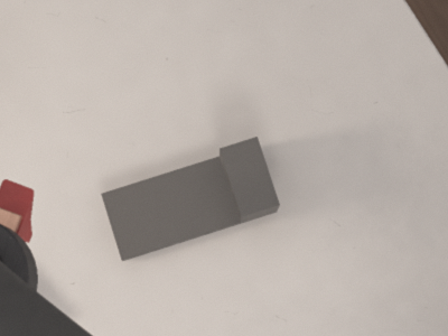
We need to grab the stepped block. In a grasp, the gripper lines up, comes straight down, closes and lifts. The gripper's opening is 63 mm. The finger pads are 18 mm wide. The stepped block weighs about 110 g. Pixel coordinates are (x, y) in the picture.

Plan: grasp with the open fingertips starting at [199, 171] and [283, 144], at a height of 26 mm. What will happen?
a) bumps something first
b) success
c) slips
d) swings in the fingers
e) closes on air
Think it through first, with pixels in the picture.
Way in: clear.
The fingers overlap it by 20 mm from their tips.
Width at the pads: 27 mm
Once gripped, the pads press on it head-on.
Weight: about 110 g
Center of mass: [211, 194], 35 mm horizontally from the middle of where it's gripped
The pads can hold that.
Answer: b
